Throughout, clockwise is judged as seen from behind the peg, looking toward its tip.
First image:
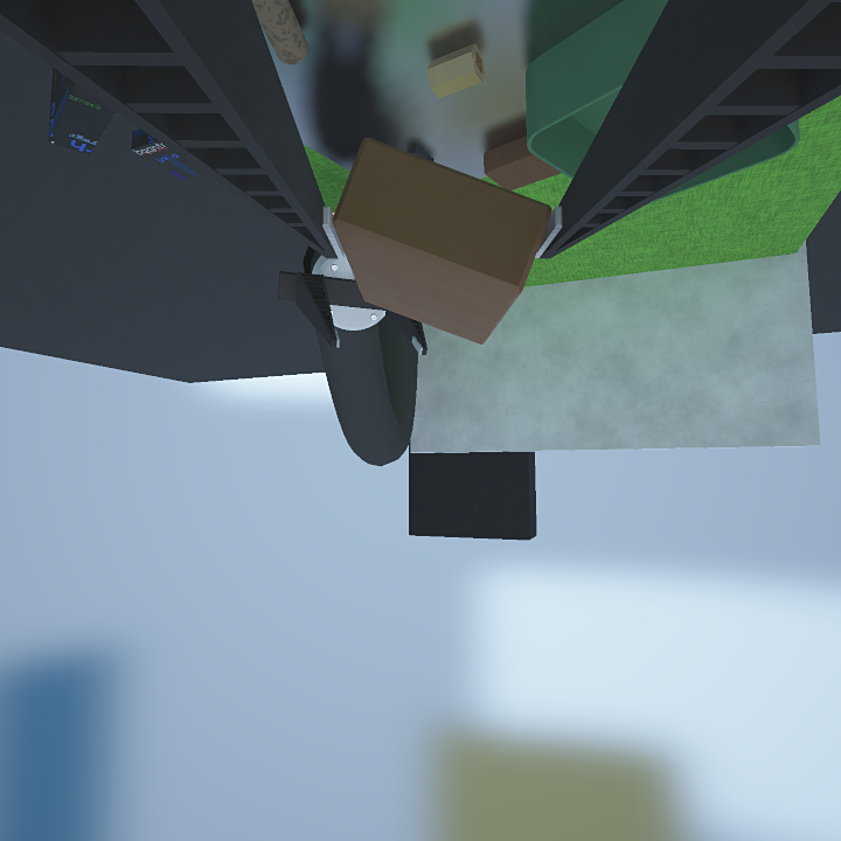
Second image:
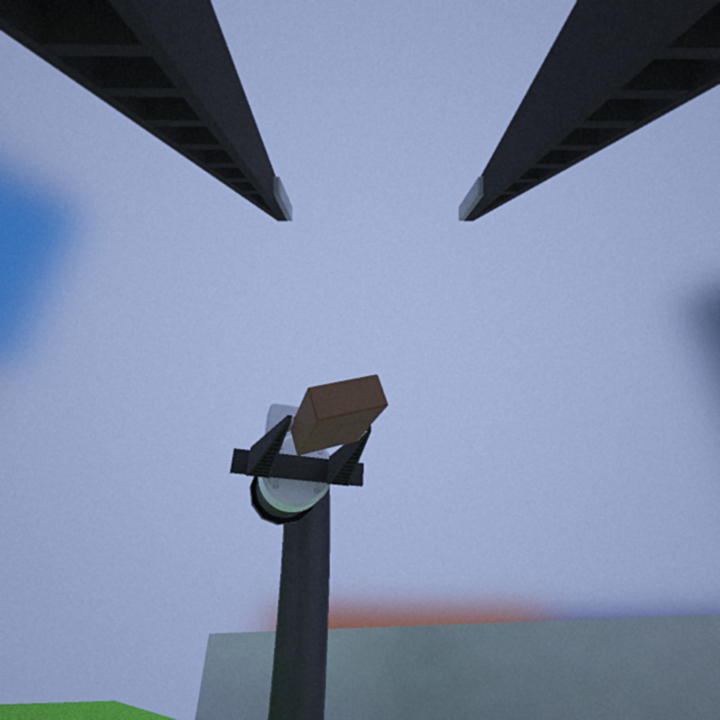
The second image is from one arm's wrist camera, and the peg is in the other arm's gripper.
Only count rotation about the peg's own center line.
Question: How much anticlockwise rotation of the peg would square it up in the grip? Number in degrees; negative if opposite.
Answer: 21
